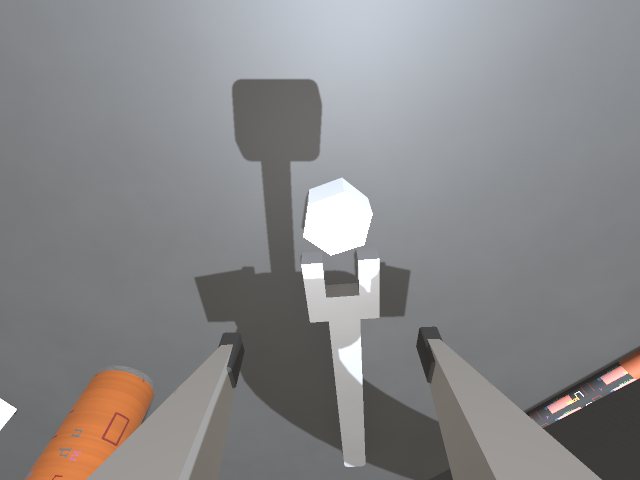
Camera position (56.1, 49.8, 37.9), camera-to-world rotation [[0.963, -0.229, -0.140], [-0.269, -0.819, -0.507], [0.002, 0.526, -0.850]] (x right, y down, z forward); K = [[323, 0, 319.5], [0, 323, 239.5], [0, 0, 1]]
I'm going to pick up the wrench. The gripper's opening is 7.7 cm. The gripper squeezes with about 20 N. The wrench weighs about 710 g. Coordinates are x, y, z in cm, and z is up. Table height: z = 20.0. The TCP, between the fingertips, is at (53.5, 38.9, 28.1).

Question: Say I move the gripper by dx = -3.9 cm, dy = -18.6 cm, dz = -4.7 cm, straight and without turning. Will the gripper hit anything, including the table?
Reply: No

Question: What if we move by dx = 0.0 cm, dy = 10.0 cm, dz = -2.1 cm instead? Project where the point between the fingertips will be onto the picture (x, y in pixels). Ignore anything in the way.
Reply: (252, 94)

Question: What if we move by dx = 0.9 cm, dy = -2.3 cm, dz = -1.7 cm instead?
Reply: (356, 339)

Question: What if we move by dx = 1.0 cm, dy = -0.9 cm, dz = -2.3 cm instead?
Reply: (352, 311)

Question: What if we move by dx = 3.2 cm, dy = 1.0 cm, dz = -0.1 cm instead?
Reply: (397, 306)
